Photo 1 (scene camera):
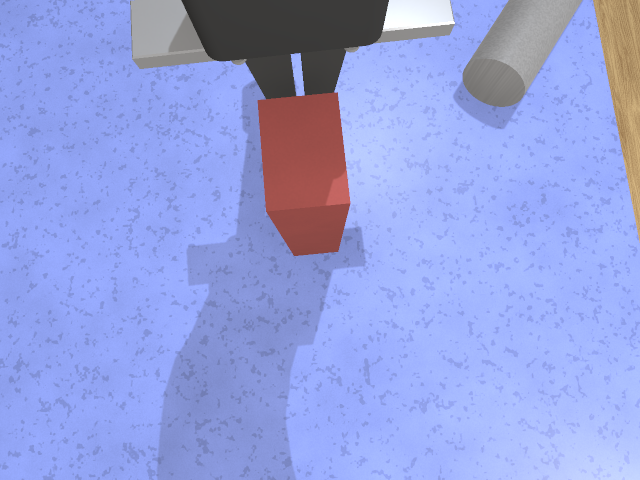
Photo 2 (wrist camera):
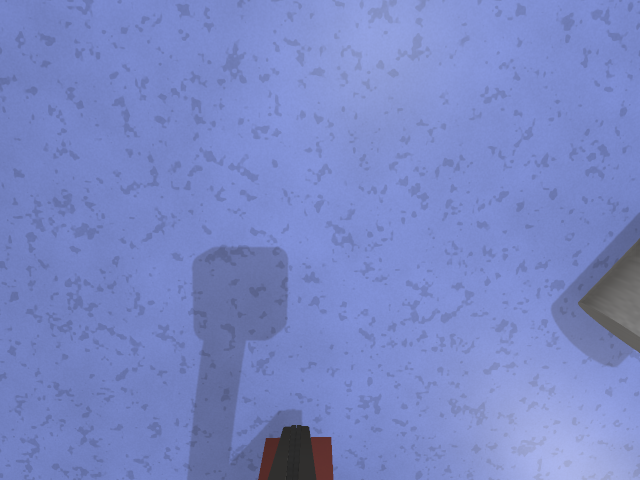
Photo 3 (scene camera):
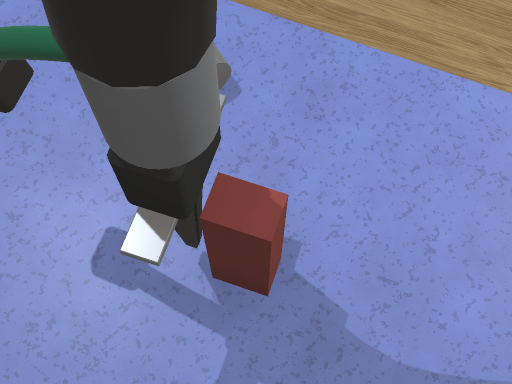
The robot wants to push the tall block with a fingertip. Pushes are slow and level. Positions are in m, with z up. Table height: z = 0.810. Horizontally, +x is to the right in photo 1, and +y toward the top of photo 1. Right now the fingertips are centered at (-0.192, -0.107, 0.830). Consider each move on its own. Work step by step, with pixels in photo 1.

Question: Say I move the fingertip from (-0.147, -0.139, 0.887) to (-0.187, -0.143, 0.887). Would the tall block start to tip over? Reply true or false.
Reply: Center of mass: (309, 197)
Path: (405, 175) to (311, 185)
The push is 0.077 m up, and the edge of the base is 0.014 m past the center of mass.
Tipping takes table friction over about 0.2, and most tables have more.
Answer: true

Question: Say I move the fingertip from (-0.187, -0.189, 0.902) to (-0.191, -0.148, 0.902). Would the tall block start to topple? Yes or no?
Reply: Center of mass: (309, 197)
Path: (310, 290) to (300, 185)
The push is 0.092 m up, and the edge of the base is 0.020 m past the center of mass.
Tipping takes table friction over about 0.2, and most tables have more.
Answer: Yes
